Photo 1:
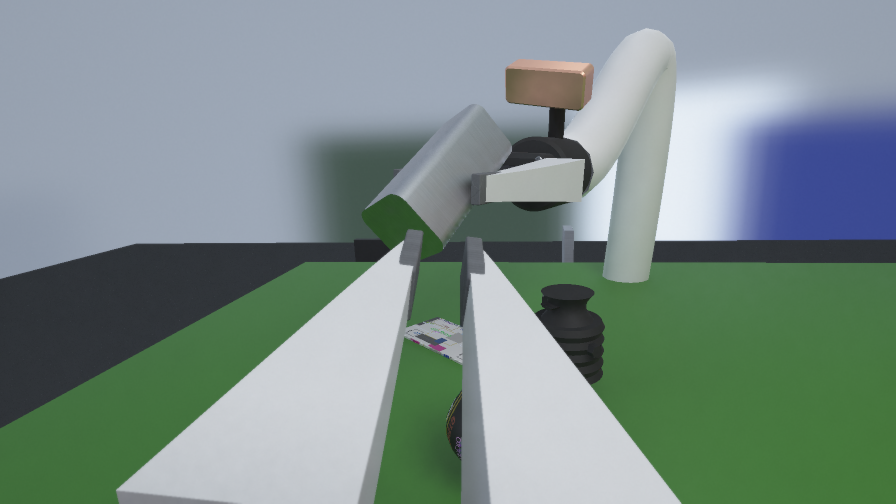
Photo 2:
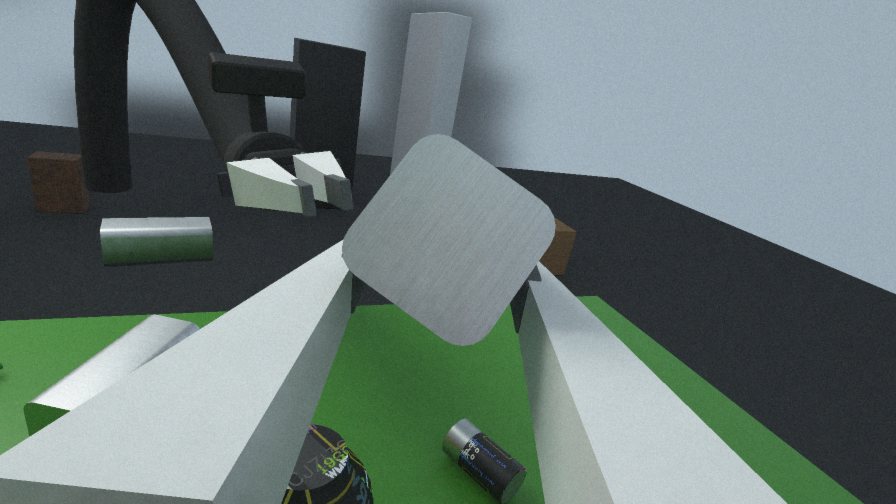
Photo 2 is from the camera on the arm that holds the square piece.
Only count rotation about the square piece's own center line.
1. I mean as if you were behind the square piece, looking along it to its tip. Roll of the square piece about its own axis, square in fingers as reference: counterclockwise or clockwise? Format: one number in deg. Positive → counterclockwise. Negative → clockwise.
-29
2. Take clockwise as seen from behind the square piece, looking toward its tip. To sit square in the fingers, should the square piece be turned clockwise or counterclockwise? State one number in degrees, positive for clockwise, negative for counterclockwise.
-29
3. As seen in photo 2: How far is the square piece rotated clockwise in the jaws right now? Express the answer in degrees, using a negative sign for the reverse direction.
29
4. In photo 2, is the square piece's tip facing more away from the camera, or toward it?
away
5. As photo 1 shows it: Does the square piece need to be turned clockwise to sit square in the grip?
yes
